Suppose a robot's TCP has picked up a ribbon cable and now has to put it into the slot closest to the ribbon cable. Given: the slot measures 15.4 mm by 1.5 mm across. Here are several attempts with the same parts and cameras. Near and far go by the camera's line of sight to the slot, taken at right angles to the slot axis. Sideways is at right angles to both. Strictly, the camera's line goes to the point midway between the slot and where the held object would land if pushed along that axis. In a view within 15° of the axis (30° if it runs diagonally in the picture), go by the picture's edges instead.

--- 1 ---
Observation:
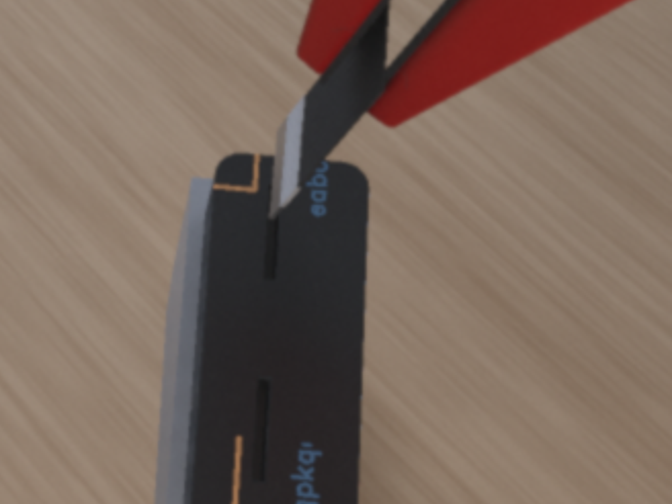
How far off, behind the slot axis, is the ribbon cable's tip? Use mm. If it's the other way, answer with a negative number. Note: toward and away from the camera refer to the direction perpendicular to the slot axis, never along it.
3.6
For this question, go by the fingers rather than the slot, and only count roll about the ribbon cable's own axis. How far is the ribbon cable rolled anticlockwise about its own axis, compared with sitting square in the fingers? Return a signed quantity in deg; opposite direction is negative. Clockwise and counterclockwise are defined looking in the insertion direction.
29
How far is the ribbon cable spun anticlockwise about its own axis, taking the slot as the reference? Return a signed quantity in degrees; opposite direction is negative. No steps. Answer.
-1
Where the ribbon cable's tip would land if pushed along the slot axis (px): x=265, y=206
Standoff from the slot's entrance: 10.2 mm

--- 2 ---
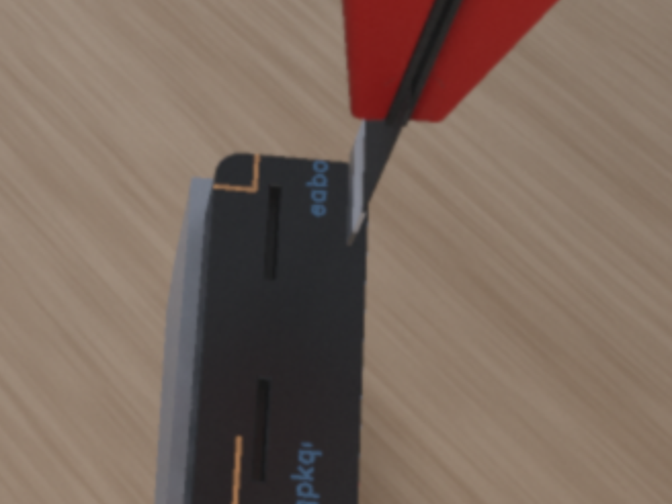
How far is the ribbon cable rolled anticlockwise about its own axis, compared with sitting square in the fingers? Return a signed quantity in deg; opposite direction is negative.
-3
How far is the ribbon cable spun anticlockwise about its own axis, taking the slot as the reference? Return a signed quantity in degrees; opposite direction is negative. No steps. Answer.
0
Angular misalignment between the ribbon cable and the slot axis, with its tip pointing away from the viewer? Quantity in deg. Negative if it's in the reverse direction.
0
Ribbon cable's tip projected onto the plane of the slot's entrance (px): x=334, y=237
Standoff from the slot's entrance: 12.0 mm

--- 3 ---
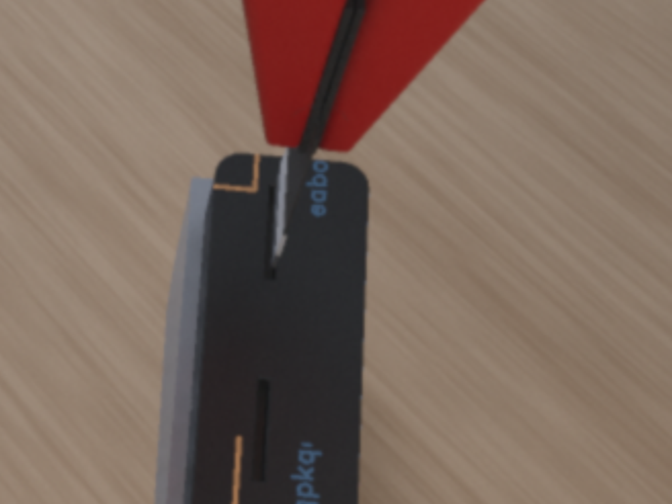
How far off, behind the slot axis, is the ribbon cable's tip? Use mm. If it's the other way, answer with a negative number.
0.0
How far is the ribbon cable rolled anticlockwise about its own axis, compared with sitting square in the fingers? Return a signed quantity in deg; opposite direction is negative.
0
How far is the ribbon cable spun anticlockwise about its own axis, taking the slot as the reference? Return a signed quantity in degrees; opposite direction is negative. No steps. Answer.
0
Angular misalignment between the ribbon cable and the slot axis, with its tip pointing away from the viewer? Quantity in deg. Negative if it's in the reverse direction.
0
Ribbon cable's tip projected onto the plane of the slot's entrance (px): x=273, y=231
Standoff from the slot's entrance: 3.1 mm

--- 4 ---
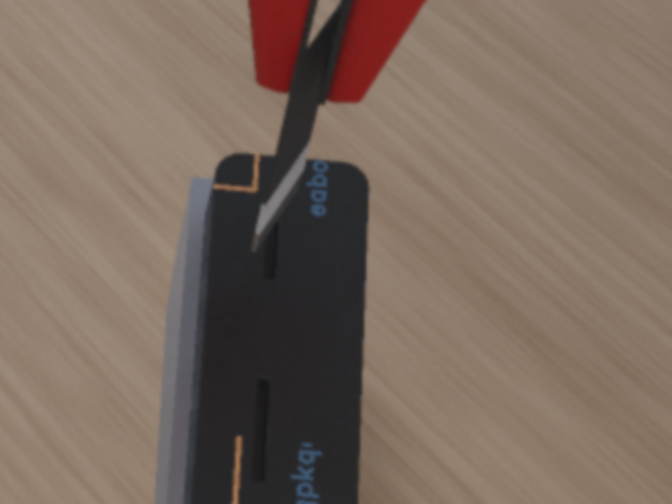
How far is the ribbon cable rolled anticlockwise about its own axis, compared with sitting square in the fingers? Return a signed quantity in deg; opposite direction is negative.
-18
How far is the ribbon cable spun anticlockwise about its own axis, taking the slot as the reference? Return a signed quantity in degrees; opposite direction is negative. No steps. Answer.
-25
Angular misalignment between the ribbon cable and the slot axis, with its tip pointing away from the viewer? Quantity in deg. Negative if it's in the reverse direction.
-14
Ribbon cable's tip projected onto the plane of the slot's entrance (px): x=271, y=231
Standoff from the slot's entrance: 4.0 mm

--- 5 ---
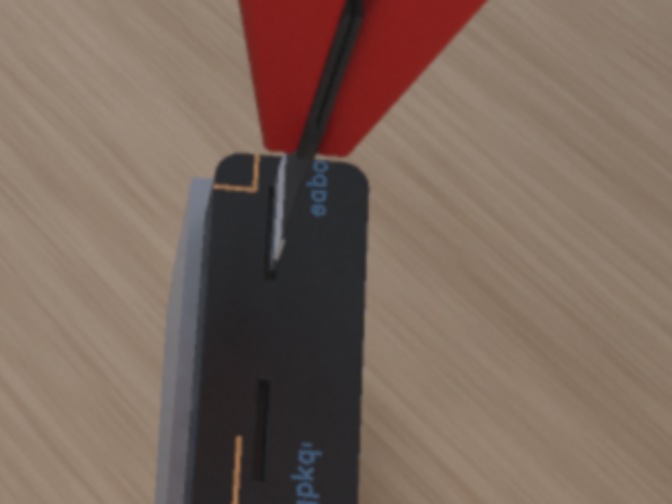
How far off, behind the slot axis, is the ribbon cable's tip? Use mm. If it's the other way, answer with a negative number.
0.2
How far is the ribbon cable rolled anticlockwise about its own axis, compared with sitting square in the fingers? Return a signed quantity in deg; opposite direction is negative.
-1
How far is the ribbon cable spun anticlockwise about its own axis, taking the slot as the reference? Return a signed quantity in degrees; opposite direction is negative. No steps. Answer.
0
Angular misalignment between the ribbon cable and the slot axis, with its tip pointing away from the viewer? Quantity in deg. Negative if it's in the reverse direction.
0
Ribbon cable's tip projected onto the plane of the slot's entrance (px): x=273, y=230
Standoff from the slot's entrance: 1.3 mm

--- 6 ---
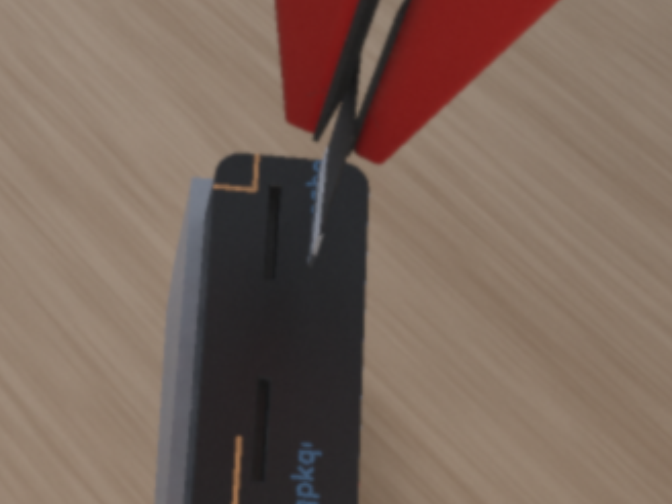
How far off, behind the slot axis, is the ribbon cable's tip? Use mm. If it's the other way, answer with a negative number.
3.3
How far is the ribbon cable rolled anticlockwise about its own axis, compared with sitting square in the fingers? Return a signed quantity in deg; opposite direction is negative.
20
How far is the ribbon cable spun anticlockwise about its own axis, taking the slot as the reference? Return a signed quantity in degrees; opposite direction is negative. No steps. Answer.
-3
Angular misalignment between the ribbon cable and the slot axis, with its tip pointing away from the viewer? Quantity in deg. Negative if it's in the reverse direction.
-1
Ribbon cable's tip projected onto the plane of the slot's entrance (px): x=314, y=224
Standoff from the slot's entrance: 0.3 mm
